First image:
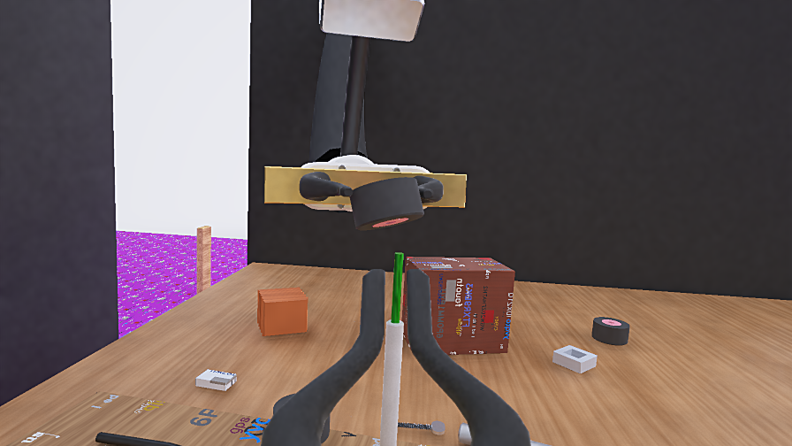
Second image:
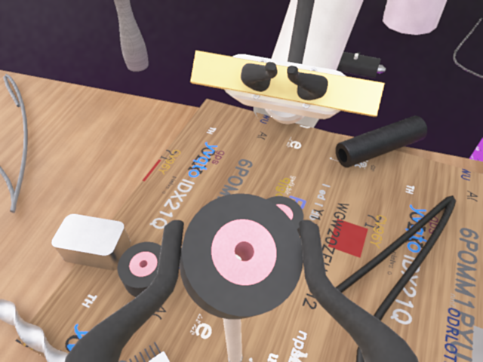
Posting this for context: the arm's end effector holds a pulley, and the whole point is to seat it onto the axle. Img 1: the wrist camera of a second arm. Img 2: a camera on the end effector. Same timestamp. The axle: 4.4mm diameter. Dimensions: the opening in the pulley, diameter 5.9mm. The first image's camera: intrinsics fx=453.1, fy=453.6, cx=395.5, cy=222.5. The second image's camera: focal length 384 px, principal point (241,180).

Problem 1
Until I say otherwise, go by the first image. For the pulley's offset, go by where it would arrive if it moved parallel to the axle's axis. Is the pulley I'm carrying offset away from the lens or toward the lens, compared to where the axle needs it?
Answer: It's offset away from the lens.

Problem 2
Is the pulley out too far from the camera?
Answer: Yes

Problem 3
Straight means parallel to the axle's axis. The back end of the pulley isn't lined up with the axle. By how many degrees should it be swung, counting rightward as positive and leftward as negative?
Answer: +15°

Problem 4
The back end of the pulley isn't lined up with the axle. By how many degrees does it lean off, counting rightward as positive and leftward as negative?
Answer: -15°

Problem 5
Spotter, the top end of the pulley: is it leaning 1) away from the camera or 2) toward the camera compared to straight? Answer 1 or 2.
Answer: 1

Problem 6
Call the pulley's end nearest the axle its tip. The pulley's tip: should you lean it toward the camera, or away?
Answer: away

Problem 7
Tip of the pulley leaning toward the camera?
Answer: Yes

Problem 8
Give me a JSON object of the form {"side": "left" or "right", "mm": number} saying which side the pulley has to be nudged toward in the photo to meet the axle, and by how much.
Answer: {"side": "right", "mm": 5.3}
